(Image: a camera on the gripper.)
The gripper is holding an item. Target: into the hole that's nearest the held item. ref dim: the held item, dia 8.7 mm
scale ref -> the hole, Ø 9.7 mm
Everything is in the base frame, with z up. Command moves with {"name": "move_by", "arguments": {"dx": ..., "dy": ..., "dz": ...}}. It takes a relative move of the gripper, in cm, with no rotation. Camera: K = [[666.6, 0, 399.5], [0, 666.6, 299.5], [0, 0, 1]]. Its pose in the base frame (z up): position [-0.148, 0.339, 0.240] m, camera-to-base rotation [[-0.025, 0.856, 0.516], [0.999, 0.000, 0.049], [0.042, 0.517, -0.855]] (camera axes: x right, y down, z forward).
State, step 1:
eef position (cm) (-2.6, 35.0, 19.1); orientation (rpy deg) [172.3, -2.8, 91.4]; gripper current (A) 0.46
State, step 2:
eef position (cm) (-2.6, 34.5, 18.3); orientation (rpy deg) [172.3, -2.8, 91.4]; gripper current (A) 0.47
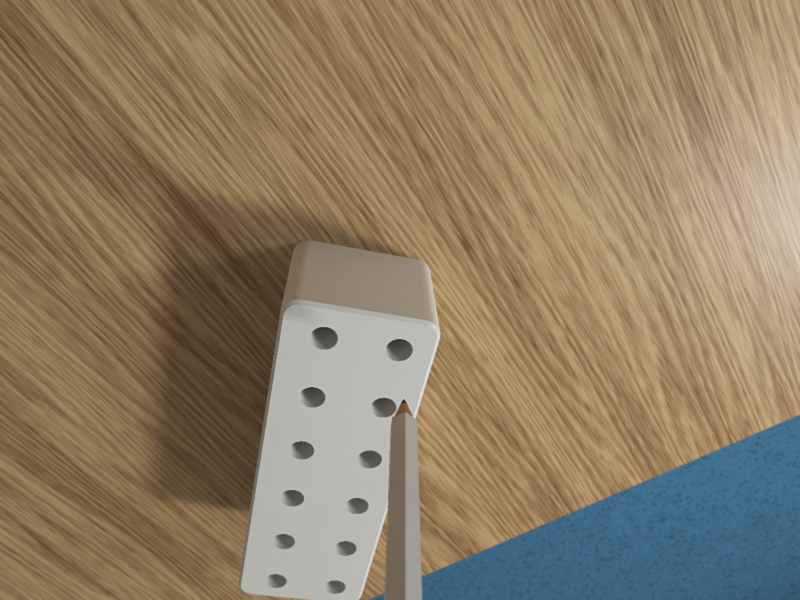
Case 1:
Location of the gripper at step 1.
(-2.6, 35.0, 19.1)
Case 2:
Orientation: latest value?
[172.3, -2.8, 91.4]
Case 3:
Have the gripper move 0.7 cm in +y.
{"name": "move_by", "arguments": {"dx": 0.0, "dy": 0.7, "dz": 0.0}}
